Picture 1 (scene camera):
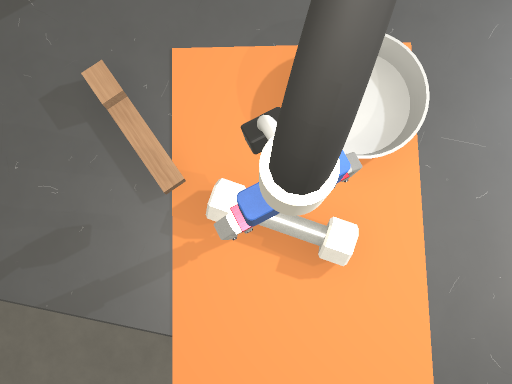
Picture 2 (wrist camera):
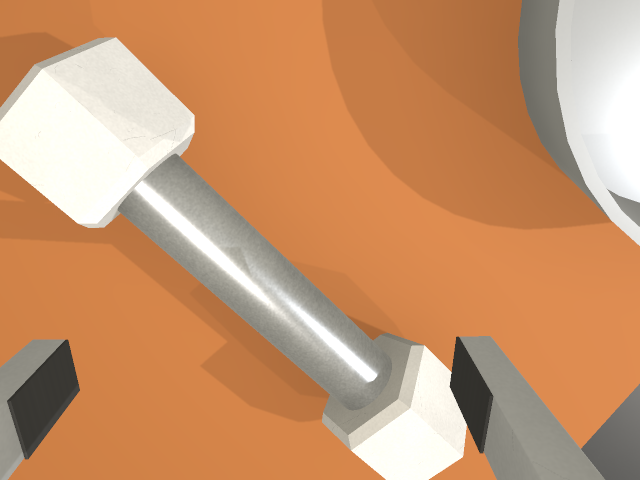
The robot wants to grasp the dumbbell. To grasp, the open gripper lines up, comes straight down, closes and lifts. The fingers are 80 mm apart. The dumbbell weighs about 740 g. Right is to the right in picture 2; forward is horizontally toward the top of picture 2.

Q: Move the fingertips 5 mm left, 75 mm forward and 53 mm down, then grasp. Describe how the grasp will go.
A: The fingers miss it, and close on air.

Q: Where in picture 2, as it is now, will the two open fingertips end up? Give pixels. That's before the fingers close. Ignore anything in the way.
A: [103, 3] and [403, 5]
